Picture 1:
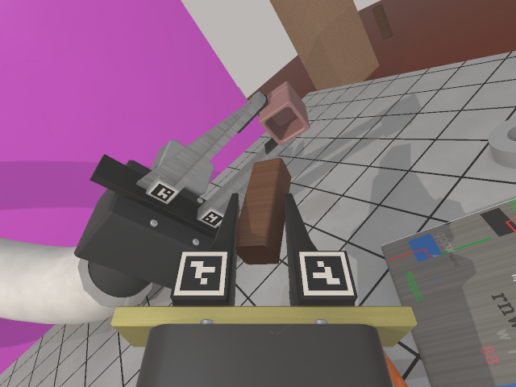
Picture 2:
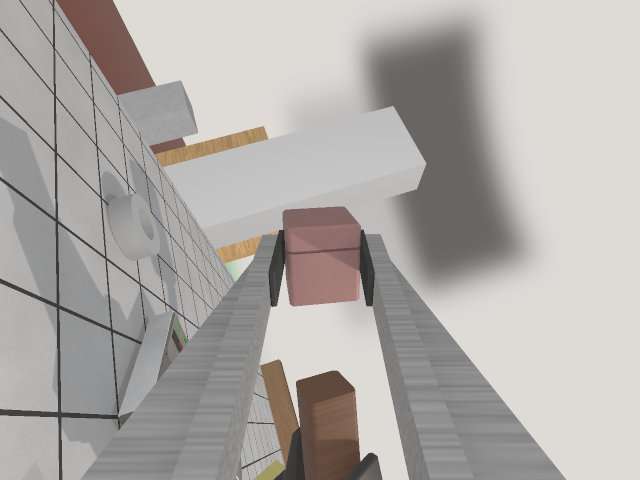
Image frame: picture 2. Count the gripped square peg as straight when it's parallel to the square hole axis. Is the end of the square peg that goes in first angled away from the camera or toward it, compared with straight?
away
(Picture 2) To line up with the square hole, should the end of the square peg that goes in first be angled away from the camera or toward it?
toward
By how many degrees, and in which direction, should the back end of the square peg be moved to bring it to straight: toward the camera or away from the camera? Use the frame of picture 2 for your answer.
11°, away from the camera
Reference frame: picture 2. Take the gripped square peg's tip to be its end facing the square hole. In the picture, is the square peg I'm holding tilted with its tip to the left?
Yes
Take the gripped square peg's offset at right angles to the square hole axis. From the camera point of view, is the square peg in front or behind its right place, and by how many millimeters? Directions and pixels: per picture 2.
In front, 10.2 mm
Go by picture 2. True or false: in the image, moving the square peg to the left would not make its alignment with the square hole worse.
True
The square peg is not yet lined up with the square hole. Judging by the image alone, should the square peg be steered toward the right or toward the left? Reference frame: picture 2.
Toward the left
